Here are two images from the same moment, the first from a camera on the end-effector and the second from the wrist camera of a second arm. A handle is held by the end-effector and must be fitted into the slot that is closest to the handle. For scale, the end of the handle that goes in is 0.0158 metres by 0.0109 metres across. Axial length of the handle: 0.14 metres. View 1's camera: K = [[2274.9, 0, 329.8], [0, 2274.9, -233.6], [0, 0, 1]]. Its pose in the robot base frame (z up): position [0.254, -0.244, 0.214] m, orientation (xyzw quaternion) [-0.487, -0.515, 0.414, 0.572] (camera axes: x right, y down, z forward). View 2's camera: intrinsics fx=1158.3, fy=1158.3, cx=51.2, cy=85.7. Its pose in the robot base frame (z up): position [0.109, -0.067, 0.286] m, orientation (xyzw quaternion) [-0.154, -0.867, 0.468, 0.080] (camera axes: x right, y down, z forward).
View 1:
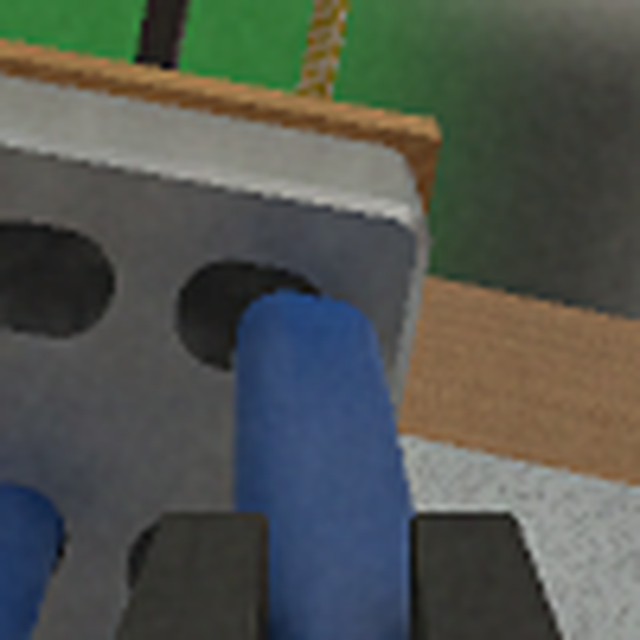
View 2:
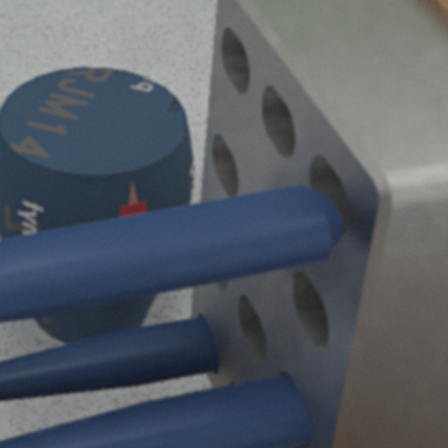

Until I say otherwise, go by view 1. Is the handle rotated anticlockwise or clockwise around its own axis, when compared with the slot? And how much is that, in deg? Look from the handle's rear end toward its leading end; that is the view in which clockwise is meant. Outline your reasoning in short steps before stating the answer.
Across its leading end, its midline runs from (264, 327) to (348, 343)
Matched to the slot, that would run from (264, 327) to (348, 342)
So it's rolled about 1° clockwise
=> 1 deg clockwise

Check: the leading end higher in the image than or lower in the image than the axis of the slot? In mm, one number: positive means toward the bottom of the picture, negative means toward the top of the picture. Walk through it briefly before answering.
Leading end at (306, 335), slot at (251, 319)
Gap along the axis ≈ 2.2 mm
Pushed straight in, it lands at (306, 330)
Its miss has a component of 11.3 px toward the bottom of the picture
Scale that way ≈ 8.98 px/mm
Offset = 11.3 / 8.98 = 1.3 mm
=> 1.3

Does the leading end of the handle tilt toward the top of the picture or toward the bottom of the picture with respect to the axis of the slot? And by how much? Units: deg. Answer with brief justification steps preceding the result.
Leading end at (306, 335)
50 mm back along its center line: (321, 488)
If it were straight, that would be at (308, 480)
The difference has a component of 8.2 px toward the bottom of the picture
At about 11.31 px/mm, that's 8.2 / 11.31 = 0.7 mm
Its rear end leans asin(0.7 / 50) = 1° that way, so its leading end points toward the top of the picture
=> 1 deg up

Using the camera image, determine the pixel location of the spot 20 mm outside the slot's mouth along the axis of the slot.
(247, 368)

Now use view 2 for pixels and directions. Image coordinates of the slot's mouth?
(328, 195)

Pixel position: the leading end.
(331, 218)

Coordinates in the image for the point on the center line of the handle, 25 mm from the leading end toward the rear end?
(201, 243)

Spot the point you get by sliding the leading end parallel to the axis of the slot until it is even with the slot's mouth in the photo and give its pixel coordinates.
(343, 216)
